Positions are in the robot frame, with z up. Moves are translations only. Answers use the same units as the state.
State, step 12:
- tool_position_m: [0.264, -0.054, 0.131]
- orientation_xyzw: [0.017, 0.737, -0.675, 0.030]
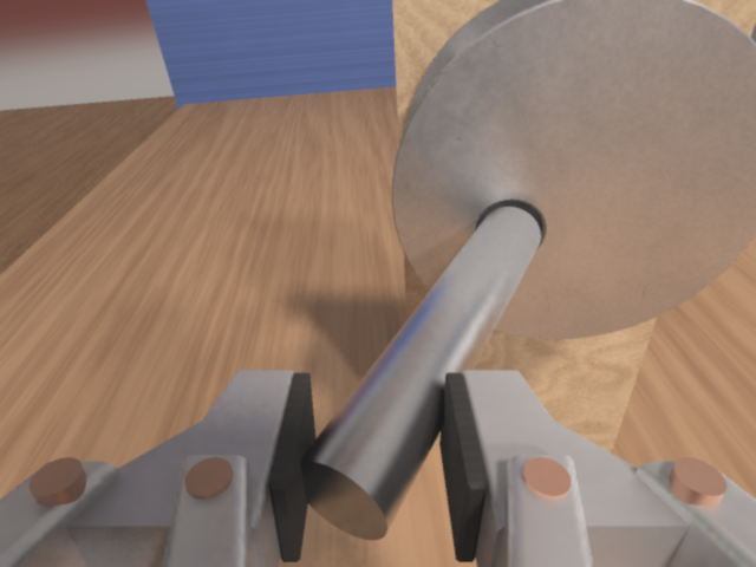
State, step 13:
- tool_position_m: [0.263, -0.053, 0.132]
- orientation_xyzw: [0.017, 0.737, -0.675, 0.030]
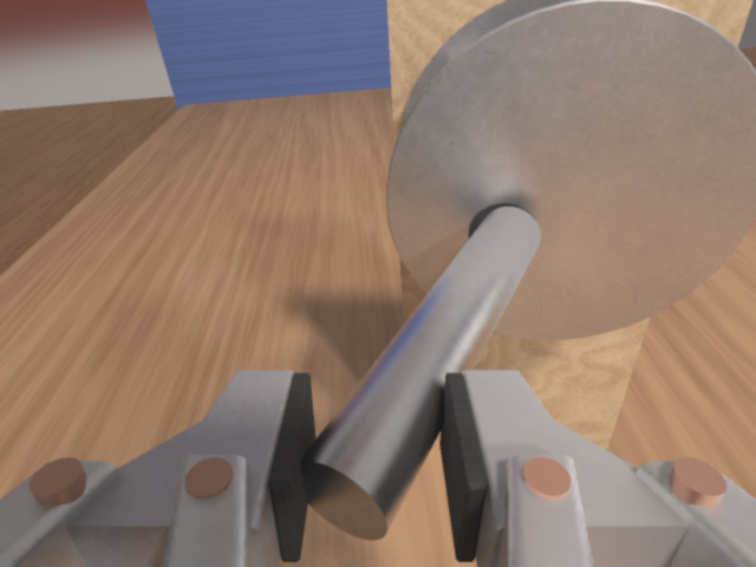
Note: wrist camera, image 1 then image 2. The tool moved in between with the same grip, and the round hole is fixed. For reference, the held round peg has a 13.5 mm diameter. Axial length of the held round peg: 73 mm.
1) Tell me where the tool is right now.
[0.263, -0.053, 0.132]
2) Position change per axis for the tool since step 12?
[-0.001, 0.001, 0.001]
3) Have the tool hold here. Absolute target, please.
[0.263, -0.053, 0.132]
